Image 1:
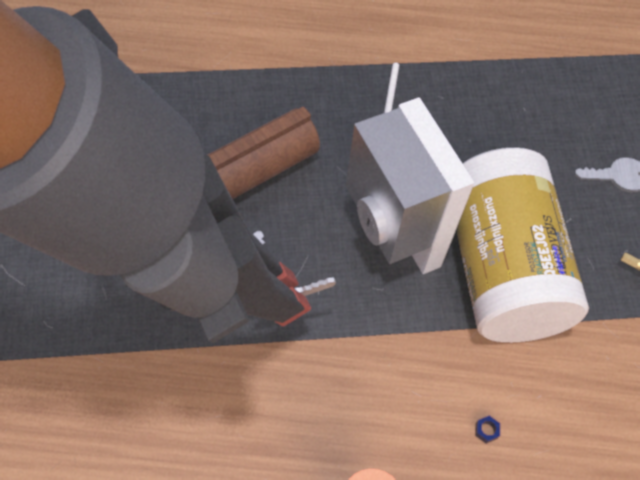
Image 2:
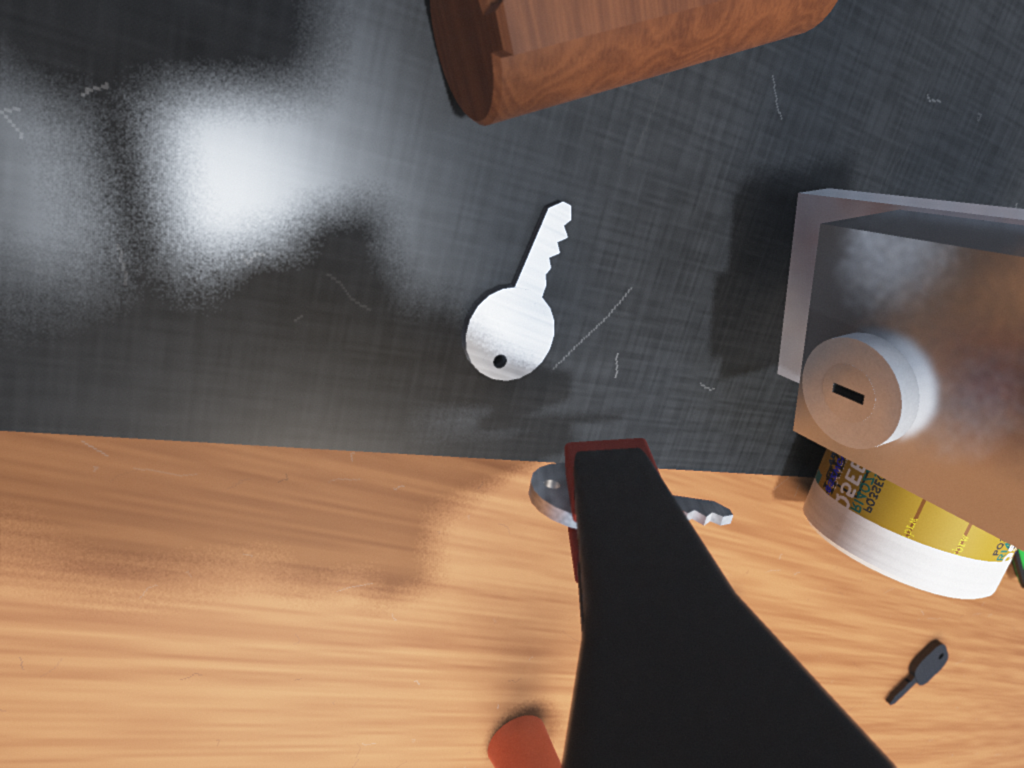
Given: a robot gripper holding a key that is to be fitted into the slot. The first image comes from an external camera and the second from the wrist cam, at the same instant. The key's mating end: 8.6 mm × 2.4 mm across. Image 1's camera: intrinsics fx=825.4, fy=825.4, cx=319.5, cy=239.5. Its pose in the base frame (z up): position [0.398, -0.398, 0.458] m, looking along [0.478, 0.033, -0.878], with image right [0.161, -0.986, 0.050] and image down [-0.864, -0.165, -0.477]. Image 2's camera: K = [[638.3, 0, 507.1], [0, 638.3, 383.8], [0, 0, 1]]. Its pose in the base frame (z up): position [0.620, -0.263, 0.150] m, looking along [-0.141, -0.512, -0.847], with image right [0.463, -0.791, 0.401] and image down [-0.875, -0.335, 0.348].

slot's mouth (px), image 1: [368, 222]
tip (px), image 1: [334, 280]
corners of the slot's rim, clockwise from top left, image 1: [368, 216], [370, 220], [368, 228], [366, 224]
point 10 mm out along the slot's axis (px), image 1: [352, 228]
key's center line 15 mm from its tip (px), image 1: [309, 288]
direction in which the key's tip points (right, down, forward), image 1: [0.92, -0.32, -0.23]
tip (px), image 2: [730, 516]
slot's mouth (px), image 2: [848, 393]
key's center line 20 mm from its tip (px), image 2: [649, 504]
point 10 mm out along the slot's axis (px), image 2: [817, 402]
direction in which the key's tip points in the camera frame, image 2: [0.99, 0.15, 0.05]
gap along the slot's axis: 33.0 mm
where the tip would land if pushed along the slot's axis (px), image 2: [831, 479]
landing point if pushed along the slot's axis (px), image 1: [388, 258]
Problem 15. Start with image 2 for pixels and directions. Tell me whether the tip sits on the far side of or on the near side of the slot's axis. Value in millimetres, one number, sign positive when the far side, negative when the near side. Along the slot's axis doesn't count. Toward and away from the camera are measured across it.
16.5
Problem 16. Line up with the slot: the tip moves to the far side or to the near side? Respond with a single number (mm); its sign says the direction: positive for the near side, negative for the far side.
16.5
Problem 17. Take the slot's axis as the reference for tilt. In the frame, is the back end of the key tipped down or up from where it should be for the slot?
up
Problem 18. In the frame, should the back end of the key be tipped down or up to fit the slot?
down
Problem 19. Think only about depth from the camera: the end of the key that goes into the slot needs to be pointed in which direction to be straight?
Away from the camera
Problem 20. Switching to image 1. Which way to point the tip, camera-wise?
Away from the camera.
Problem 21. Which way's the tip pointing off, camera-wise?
Toward the camera.
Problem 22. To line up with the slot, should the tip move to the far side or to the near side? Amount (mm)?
9.4 mm to the far side
